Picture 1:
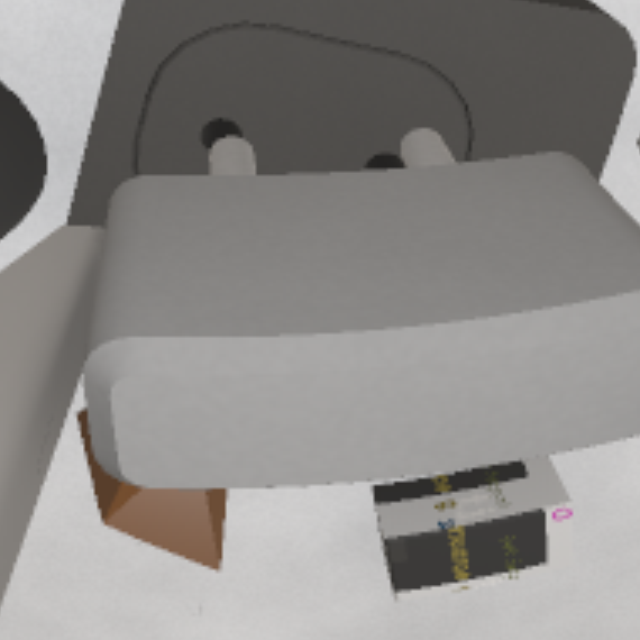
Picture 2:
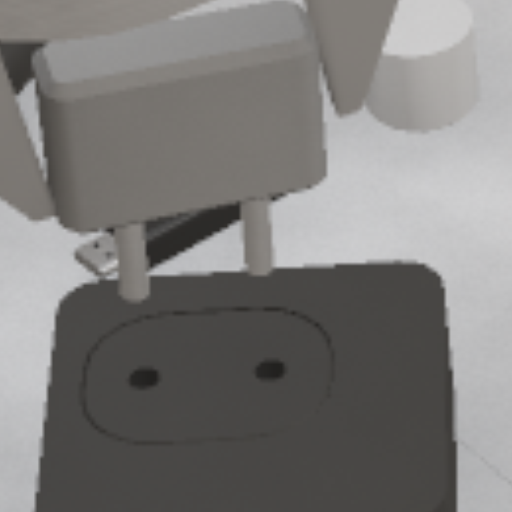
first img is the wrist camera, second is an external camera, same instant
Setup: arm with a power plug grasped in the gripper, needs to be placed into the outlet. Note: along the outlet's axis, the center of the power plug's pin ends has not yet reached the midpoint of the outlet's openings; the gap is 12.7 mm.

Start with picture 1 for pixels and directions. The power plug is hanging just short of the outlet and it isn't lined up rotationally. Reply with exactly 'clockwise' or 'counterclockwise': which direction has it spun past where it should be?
counterclockwise
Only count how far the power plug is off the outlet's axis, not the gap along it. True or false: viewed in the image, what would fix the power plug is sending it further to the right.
False
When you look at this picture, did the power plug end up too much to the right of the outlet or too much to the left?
right
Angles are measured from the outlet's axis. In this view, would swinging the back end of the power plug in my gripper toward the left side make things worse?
No
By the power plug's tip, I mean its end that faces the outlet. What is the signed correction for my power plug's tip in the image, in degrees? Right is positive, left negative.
2°
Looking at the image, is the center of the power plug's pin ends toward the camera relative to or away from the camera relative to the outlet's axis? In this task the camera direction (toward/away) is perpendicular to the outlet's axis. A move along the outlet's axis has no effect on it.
Toward
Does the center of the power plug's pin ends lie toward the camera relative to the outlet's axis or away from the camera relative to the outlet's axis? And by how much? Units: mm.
6.0 mm toward
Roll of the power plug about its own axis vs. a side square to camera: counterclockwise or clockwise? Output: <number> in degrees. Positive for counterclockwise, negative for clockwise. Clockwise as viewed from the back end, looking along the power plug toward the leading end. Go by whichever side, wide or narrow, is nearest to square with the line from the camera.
-14
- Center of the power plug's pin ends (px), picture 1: (326, 150)
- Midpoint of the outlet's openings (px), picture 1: (303, 155)
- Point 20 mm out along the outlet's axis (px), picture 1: (317, 236)
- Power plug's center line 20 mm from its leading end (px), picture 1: (357, 244)
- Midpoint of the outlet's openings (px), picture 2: (207, 374)
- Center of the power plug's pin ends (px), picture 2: (198, 281)
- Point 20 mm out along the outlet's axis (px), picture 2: (191, 272)
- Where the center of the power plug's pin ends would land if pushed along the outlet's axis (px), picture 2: (207, 346)
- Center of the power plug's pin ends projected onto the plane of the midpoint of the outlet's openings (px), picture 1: (317, 106)
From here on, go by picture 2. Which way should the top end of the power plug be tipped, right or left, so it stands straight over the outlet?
It should be tipped left.
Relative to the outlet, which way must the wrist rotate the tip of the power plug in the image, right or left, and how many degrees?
Right, 2 degrees
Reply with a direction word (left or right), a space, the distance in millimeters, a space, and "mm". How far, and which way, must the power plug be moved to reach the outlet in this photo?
left 0.7 mm
